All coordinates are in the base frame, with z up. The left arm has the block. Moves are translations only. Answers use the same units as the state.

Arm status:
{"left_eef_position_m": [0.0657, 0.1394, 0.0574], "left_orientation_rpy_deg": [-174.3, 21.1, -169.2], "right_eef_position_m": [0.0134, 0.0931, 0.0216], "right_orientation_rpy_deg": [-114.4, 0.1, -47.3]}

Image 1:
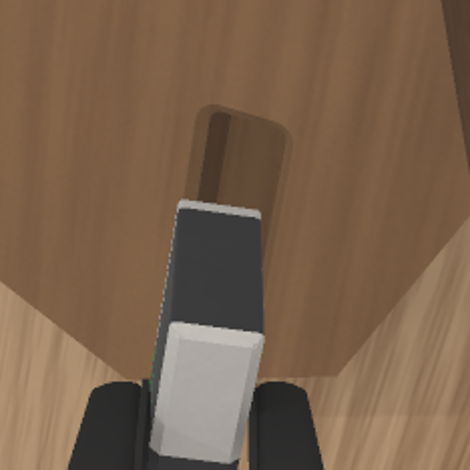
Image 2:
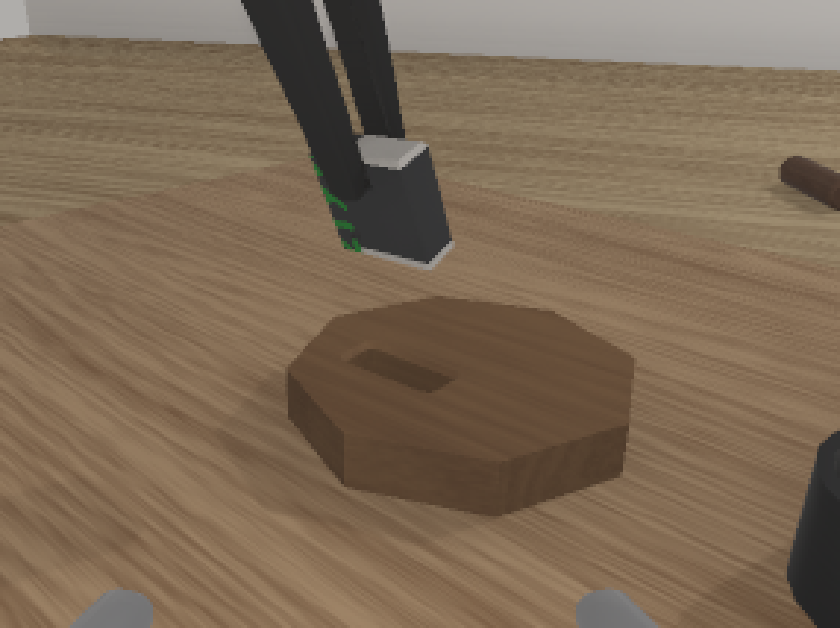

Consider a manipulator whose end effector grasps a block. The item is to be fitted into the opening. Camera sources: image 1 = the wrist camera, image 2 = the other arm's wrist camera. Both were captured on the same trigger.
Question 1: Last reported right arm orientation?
[-114.4, 0.1, -47.3]
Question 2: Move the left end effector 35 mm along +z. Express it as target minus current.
[0.0000, 0.0000, 0.0350]
